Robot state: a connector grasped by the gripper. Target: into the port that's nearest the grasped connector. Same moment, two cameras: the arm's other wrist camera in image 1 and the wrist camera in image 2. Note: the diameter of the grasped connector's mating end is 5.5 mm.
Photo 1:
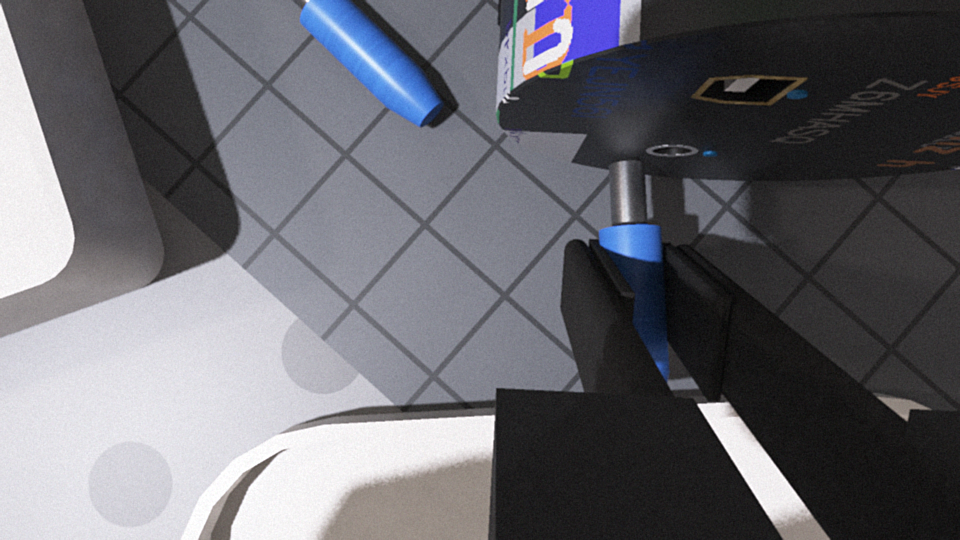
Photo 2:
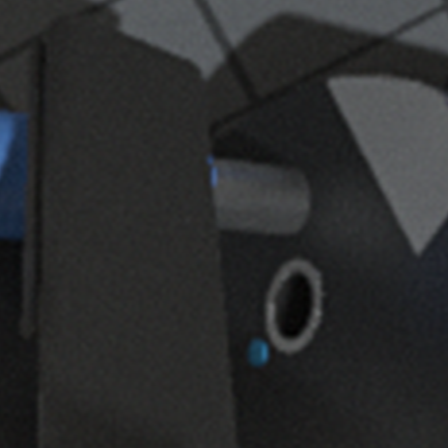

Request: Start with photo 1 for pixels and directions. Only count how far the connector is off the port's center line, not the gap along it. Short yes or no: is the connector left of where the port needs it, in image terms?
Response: Yes
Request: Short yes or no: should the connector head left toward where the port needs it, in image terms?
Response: No
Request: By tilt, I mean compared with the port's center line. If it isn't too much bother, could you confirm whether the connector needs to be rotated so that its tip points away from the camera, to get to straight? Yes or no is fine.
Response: No
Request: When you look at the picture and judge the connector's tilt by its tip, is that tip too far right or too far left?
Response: The tip is too far left.
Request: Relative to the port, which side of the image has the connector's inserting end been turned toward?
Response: Left
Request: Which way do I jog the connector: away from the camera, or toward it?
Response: toward
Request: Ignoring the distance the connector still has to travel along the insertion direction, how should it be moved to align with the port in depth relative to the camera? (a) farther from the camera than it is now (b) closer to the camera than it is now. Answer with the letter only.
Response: b
